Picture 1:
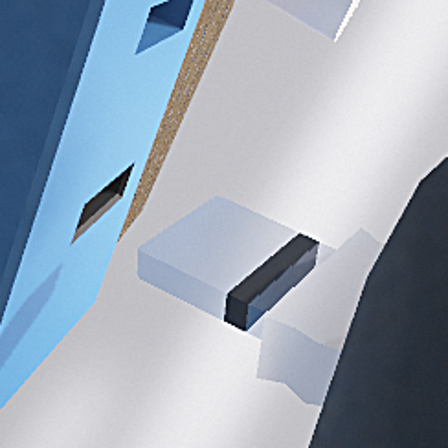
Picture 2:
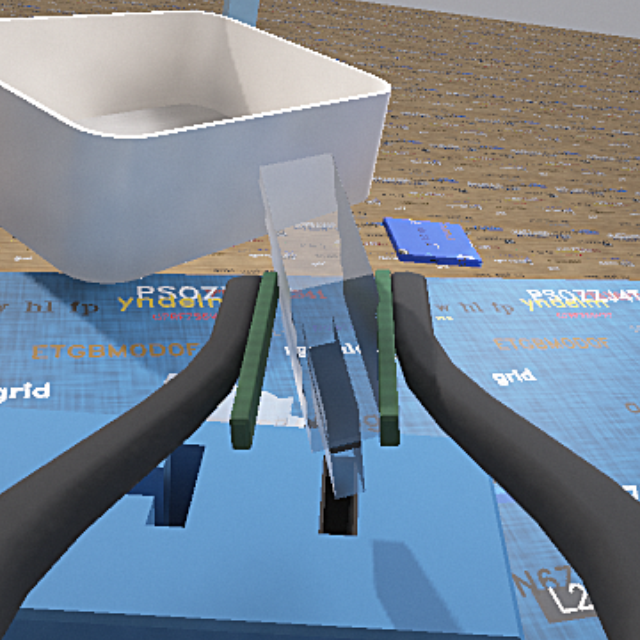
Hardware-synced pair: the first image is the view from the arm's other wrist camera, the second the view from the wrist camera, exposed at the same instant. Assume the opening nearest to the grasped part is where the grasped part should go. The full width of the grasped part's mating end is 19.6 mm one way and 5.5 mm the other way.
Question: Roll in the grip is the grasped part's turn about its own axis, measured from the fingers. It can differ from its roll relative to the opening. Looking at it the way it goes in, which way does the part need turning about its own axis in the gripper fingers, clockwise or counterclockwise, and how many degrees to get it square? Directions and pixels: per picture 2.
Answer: 14° clockwise

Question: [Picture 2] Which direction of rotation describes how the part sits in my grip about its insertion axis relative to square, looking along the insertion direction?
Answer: Counterclockwise

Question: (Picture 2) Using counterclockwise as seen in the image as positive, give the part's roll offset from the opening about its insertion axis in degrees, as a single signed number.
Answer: 15

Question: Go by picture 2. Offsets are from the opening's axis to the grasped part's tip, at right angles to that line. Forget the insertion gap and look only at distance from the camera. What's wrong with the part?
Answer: Too close to the camera.

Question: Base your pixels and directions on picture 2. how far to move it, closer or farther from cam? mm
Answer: farther, 2.8 mm

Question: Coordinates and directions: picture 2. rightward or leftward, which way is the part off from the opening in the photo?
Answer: leftward

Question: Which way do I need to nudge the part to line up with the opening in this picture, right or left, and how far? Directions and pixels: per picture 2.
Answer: Right, 1.0 mm

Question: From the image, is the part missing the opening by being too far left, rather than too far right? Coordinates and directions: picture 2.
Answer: Yes

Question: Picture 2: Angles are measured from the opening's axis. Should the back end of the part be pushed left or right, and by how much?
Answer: Right, 6°

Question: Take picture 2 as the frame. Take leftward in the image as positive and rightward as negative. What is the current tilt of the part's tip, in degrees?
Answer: -6°

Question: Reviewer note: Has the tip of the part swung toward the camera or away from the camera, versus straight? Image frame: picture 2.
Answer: The tip has swung 20° away from the camera.

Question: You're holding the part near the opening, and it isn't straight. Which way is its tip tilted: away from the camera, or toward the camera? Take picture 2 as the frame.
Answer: away
